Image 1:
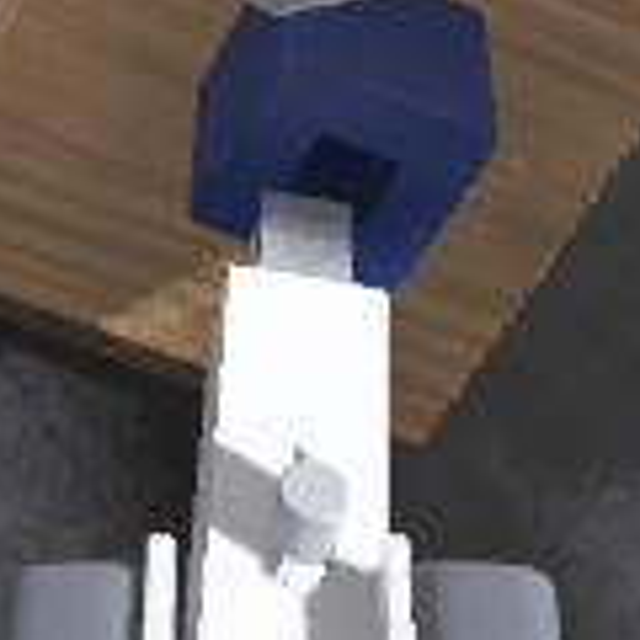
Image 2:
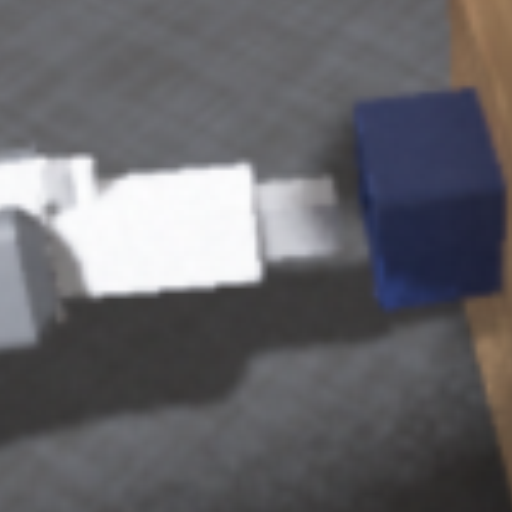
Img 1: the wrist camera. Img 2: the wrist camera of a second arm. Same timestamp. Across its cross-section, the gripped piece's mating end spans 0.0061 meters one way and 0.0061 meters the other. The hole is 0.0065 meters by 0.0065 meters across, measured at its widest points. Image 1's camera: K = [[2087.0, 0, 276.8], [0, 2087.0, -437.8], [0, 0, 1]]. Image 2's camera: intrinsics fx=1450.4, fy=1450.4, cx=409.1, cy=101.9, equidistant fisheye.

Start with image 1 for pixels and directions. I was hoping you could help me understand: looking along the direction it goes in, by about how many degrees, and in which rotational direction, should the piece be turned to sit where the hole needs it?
15° clockwise
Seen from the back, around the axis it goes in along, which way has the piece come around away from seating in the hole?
Counterclockwise
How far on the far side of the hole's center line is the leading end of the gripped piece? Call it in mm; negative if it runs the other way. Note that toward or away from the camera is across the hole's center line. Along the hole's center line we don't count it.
+1.4
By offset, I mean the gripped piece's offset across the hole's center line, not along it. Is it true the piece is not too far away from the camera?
No
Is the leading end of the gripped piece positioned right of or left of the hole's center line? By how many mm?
left, 2.9 mm
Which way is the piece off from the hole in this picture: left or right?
left
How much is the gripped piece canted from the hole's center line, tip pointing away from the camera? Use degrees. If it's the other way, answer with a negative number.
+1
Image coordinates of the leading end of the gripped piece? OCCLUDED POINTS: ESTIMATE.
[299, 229]
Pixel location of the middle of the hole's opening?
[341, 180]
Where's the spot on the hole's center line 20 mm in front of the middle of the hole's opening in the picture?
[345, 409]
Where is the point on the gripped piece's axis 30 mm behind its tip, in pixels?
[284, 607]
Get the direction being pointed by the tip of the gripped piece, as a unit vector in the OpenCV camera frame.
[0.04, -0.41, 0.91]
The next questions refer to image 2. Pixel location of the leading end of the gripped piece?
[335, 214]
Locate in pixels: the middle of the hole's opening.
[366, 206]
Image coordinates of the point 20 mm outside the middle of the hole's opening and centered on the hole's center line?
[182, 229]
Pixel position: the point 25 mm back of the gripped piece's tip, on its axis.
[110, 235]
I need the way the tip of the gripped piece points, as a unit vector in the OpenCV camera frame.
[0.99, -0.09, 0.09]
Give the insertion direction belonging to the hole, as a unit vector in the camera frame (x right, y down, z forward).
[0.99, -0.12, 0.11]
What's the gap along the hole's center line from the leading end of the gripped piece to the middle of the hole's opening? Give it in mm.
3.2 mm
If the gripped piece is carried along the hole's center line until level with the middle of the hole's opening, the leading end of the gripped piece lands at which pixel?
[365, 210]
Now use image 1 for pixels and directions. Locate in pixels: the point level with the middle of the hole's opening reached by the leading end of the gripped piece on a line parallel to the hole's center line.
[300, 196]
